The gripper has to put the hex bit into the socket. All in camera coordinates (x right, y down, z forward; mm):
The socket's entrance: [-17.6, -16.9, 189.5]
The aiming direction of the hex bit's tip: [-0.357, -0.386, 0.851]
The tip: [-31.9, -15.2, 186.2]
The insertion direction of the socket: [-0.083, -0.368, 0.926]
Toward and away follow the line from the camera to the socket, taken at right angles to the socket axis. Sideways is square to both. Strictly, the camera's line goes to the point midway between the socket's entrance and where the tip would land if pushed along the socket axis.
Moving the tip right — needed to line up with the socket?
Yes
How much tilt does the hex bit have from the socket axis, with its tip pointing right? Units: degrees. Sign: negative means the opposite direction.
-16
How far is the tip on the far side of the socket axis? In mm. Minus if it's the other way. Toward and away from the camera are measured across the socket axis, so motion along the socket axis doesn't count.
2.8
